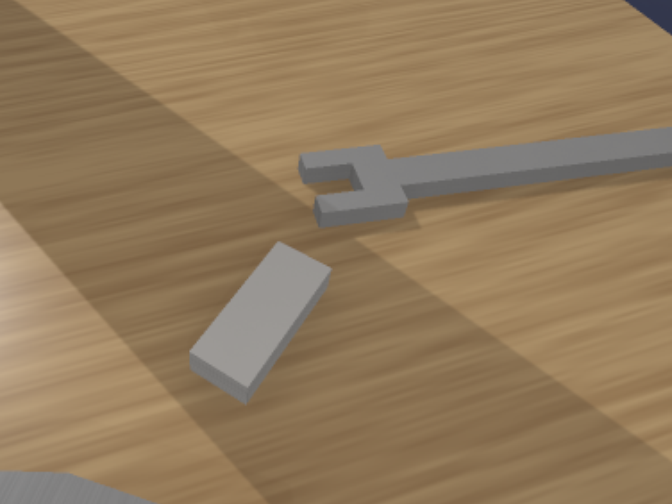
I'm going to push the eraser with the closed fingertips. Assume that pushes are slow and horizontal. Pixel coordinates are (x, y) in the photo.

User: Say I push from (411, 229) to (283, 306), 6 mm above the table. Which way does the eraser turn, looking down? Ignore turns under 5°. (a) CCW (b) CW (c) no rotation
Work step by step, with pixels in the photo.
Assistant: In the photo, it goes mostly left.
The center of mass is at (263, 317).
The push's line passes through the center of mass.
Pushing left, through the center of mass, slides it with almost no turn.
Answer: c
